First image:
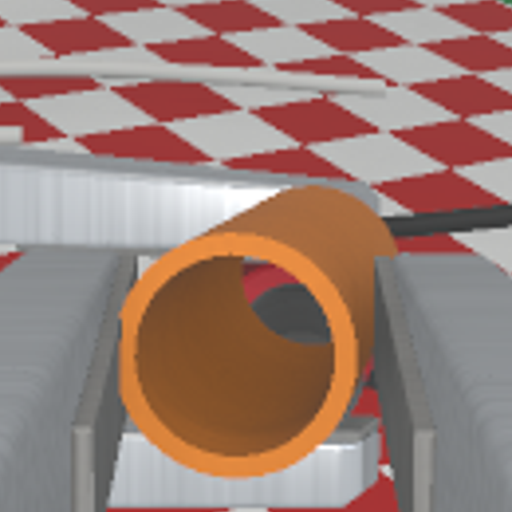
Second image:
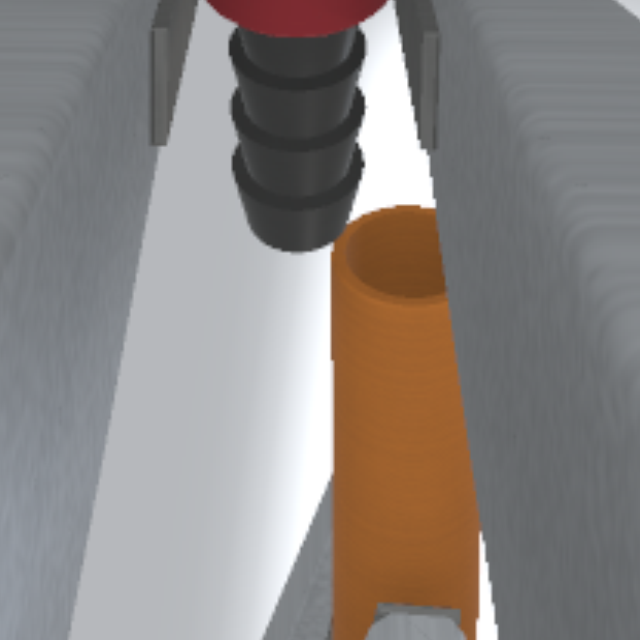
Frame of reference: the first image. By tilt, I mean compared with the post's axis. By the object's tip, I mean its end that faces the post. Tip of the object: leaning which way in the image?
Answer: Right

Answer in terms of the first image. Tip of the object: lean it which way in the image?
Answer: Left

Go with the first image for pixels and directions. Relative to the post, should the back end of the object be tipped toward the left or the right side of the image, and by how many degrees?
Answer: Toward the right side, 7 degrees

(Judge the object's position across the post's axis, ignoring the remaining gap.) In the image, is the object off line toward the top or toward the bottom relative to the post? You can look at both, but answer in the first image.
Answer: Toward the top

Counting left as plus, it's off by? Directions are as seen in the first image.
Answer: -1.0 mm

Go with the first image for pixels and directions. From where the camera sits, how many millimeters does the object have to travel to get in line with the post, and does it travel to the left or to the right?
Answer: 1.0 mm, to the left

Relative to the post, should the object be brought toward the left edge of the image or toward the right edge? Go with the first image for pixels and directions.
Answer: It should be brought toward the left edge.
